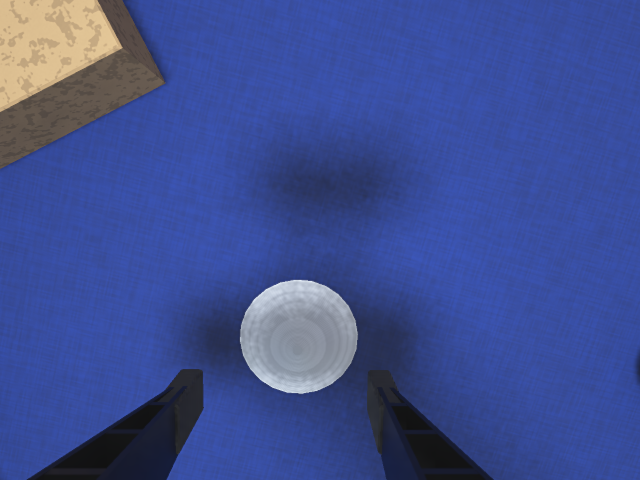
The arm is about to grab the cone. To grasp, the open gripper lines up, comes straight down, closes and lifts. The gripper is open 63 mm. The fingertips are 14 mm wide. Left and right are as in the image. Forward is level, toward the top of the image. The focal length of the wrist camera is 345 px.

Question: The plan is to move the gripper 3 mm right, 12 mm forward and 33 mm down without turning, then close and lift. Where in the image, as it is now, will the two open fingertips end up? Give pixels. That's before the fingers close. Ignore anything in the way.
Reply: (230, 329) and (363, 330)

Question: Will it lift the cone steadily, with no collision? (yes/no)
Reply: no

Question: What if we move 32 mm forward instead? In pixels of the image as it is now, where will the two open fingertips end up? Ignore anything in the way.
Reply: (200, 308) and (368, 310)

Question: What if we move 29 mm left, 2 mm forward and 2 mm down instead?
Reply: (130, 382) and (292, 383)

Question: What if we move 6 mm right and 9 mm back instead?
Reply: (219, 411) and (381, 411)
